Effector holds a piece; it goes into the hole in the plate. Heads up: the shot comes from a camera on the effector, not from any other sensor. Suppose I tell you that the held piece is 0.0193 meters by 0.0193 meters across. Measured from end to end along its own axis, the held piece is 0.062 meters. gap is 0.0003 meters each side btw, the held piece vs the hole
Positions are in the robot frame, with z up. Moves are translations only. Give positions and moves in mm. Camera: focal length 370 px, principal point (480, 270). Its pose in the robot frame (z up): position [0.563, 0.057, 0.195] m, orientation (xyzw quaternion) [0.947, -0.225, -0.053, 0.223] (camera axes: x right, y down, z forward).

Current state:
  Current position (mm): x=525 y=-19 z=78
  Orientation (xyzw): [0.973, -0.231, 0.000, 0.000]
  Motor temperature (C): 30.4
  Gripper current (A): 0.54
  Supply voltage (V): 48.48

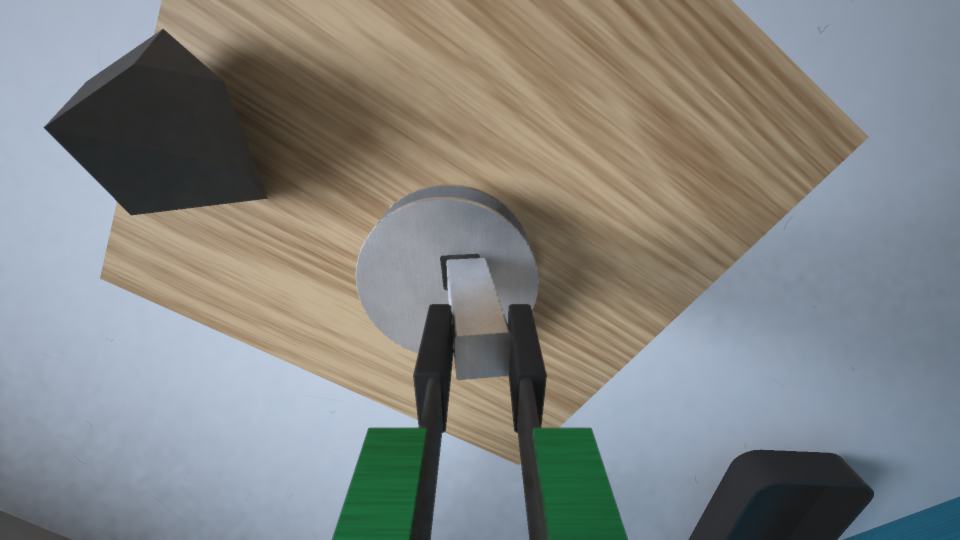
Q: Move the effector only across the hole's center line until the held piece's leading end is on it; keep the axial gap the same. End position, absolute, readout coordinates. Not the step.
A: x=523 y=-17 z=78
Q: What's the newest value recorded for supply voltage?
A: 48.48 V
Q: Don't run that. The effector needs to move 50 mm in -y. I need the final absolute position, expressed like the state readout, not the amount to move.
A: x=525 y=-69 z=78
